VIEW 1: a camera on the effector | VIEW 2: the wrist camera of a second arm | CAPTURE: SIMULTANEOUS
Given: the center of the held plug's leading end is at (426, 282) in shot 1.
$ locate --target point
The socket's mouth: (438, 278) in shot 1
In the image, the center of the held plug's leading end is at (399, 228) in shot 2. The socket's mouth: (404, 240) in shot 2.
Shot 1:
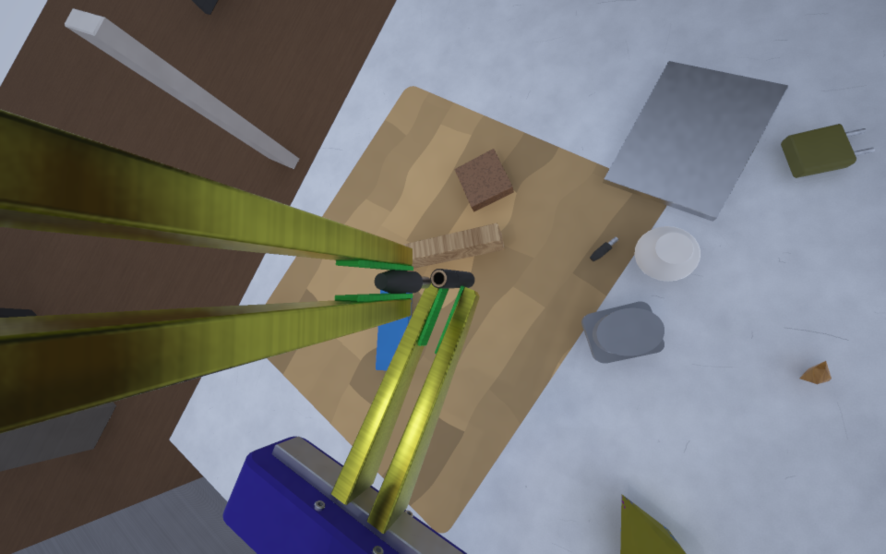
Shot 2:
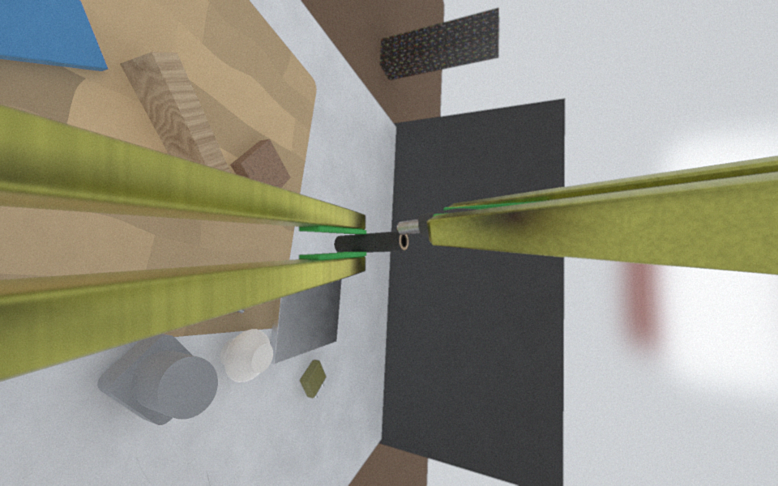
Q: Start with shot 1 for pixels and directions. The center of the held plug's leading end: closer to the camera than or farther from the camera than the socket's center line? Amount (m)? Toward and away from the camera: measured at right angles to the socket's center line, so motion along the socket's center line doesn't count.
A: 0.006 m farther

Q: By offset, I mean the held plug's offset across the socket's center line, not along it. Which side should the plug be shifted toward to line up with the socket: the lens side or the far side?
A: the lens side

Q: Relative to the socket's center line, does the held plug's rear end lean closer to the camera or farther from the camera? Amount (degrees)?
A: 3° farther

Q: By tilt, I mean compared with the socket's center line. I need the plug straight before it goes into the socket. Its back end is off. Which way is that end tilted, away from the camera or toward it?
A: Away from the camera.
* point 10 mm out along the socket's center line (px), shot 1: (428, 277)
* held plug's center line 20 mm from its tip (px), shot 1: (401, 281)
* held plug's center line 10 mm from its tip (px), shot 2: (421, 225)
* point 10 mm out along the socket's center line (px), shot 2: (425, 239)
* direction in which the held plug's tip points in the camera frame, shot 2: [-0.83, 0.09, 0.55]
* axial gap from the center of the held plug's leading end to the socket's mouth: 0.000 m
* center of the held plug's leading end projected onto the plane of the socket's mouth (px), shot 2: (399, 228)
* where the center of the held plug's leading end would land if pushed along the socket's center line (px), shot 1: (426, 282)

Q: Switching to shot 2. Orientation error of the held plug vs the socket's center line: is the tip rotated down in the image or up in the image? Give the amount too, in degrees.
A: 3° down

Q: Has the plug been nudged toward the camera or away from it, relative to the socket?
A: Toward it

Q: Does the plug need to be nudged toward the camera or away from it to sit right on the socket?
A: Away from it
